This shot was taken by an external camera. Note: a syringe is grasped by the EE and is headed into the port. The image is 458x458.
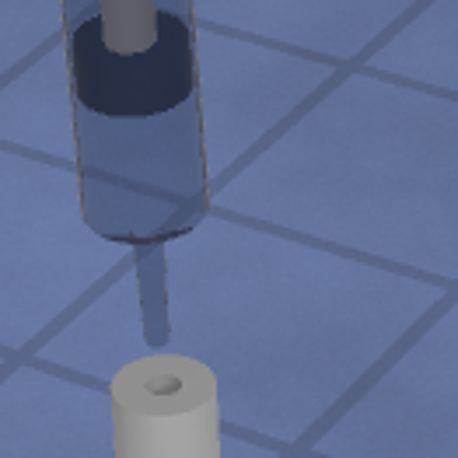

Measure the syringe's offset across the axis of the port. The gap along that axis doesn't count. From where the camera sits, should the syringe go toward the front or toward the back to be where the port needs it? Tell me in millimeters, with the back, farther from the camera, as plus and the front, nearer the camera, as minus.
+1.5 mm
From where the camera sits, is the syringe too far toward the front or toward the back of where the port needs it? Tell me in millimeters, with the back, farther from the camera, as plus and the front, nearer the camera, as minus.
-1.5 mm
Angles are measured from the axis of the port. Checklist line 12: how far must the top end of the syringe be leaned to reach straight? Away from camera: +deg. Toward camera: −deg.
1.6°
